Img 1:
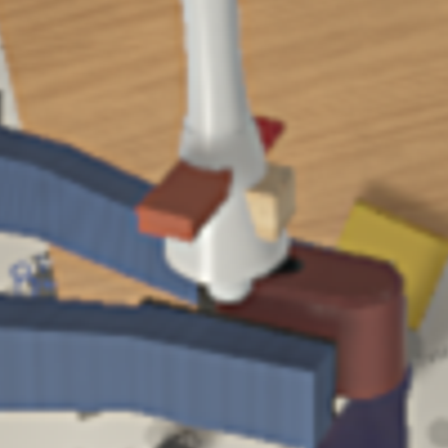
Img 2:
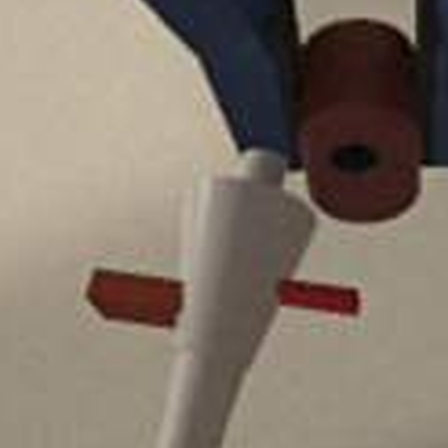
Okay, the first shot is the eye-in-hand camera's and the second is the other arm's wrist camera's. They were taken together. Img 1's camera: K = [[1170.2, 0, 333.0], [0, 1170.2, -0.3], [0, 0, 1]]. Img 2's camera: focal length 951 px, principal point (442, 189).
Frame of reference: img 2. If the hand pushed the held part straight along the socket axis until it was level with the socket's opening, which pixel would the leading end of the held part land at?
(266, 148)
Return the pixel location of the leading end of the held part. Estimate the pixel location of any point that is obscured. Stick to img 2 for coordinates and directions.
(265, 160)
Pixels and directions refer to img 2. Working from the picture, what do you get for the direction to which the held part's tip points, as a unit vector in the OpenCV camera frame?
[0.14, -0.87, 0.47]
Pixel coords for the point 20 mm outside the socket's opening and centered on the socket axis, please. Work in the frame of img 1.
(278, 144)
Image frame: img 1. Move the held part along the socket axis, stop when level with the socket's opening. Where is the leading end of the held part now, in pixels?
(230, 297)
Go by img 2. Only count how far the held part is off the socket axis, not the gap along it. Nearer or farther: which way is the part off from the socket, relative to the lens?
Nearer
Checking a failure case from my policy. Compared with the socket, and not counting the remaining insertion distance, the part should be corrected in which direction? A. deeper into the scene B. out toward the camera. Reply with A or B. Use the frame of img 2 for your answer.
A
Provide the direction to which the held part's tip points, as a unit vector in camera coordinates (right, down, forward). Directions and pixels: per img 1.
[0.02, 0.90, 0.43]
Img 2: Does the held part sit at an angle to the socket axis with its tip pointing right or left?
right
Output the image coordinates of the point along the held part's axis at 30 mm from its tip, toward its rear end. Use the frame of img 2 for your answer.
(209, 372)
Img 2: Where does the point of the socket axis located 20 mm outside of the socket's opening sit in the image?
(355, 286)
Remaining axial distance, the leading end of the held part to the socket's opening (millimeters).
2 mm
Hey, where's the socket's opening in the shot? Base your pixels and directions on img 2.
(354, 158)
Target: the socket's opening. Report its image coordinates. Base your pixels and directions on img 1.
(281, 265)
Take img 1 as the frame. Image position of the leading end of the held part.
(230, 286)
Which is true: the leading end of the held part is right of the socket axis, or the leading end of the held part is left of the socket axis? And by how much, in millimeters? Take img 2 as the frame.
left, 12 mm
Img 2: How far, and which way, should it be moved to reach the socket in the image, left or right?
12 mm right
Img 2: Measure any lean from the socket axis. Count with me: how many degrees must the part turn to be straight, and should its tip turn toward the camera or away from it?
5 degrees, away from the camera.
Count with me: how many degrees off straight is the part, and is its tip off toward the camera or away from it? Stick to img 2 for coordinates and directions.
5 degrees, toward the camera.
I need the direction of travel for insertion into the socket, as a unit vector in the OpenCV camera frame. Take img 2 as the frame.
[-0.05, -0.84, 0.53]
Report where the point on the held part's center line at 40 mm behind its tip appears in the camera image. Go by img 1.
(213, 44)
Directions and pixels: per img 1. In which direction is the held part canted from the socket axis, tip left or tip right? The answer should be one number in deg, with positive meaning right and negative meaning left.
1
